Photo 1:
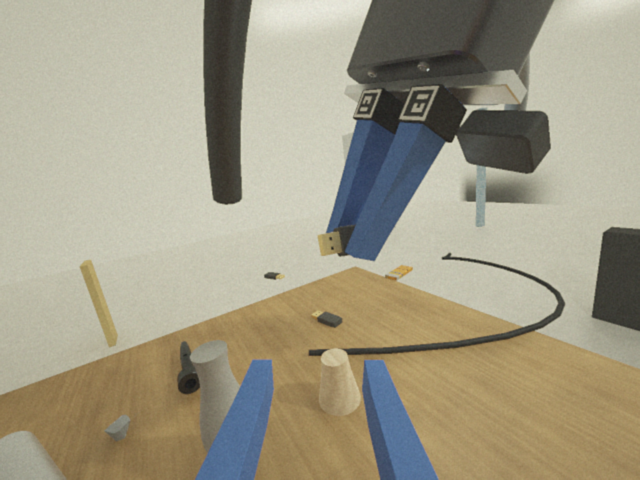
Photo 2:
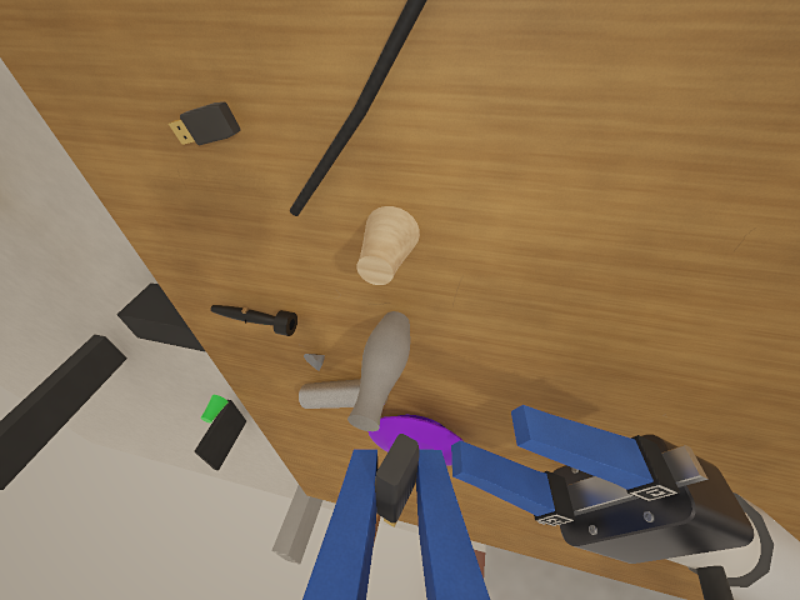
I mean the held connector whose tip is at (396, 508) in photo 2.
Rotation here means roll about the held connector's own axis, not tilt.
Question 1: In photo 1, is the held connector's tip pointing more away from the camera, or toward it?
Toward

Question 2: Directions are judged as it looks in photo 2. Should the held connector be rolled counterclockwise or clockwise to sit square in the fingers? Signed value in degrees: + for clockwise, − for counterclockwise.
-28

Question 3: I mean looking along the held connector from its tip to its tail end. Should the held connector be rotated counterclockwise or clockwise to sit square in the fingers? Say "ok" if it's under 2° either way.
Clockwise
